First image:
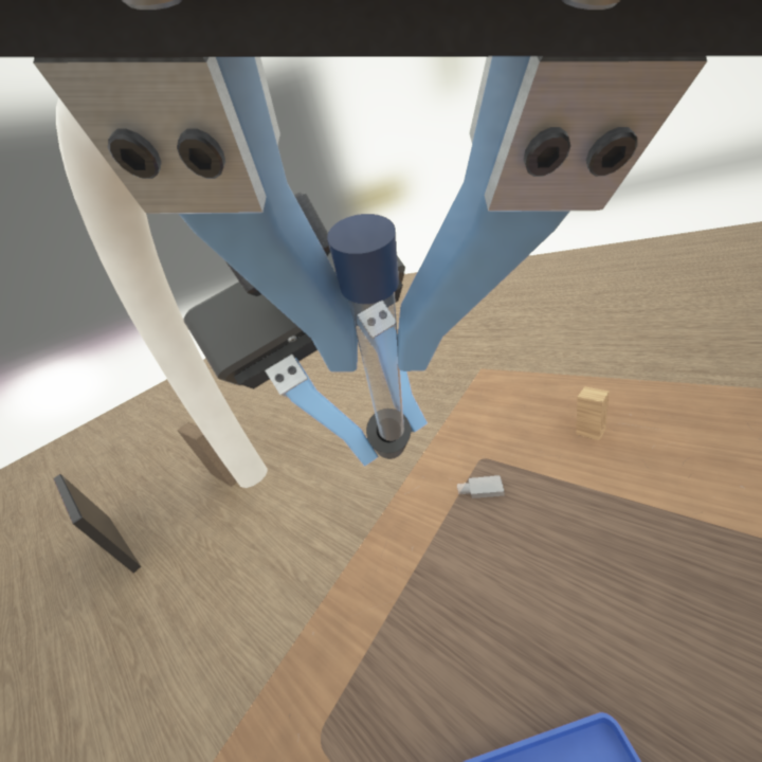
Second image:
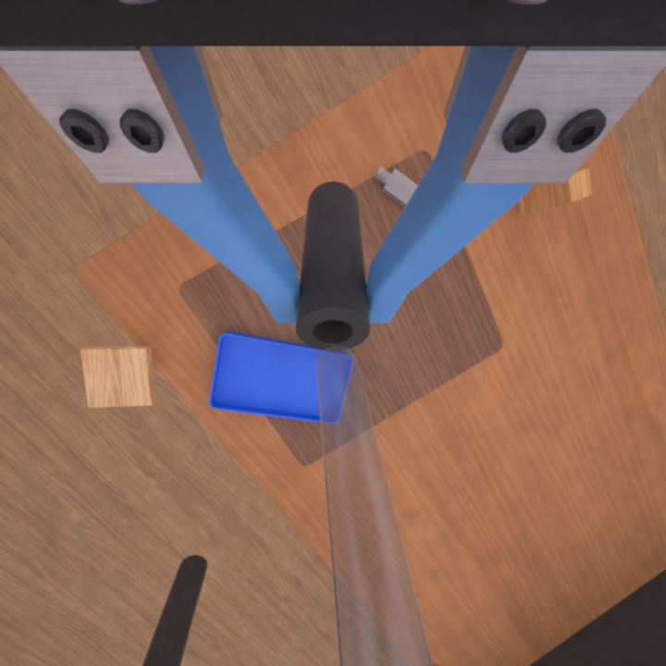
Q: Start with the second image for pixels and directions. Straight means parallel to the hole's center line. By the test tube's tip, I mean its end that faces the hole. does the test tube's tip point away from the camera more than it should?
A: yes
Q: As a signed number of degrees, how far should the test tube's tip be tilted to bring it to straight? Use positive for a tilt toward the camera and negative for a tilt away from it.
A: +16°
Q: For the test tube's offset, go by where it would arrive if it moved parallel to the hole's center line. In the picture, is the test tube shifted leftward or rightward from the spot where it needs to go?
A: It's shifted rightward.
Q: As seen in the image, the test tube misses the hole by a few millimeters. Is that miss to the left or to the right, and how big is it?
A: To the right, 0.9 mm
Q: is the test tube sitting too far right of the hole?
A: yes
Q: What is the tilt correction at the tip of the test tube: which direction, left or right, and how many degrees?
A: Right, 6°
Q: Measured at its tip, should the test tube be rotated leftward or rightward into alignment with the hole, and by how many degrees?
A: Rightward, 6°
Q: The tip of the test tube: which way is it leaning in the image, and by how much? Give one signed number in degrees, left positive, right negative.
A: 6°
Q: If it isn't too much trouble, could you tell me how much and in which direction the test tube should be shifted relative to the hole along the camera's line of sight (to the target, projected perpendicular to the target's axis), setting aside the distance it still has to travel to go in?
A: 1.7 mm toward the camera
